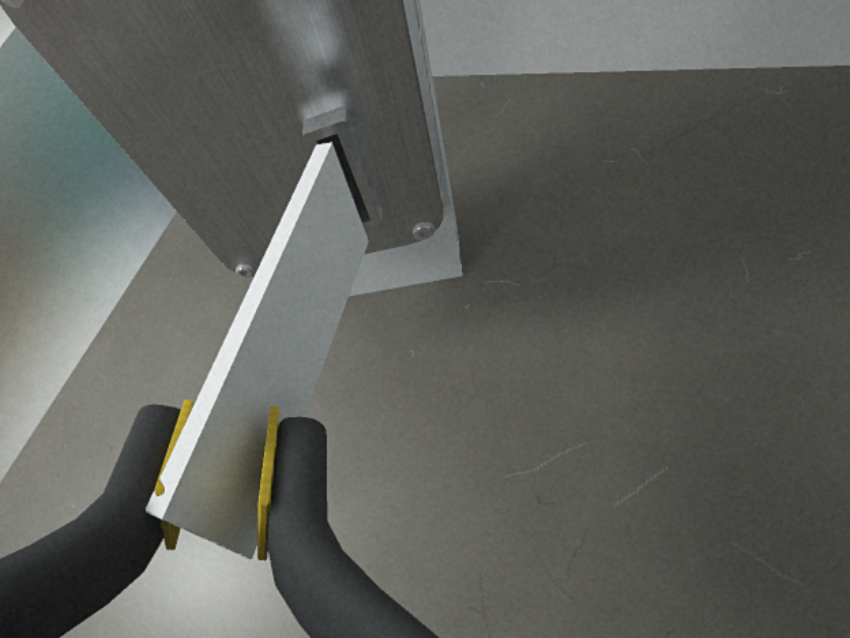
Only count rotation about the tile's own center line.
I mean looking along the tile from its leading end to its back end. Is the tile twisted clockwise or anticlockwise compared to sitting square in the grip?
Clockwise
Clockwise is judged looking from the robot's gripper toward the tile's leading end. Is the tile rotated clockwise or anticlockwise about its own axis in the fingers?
Anticlockwise
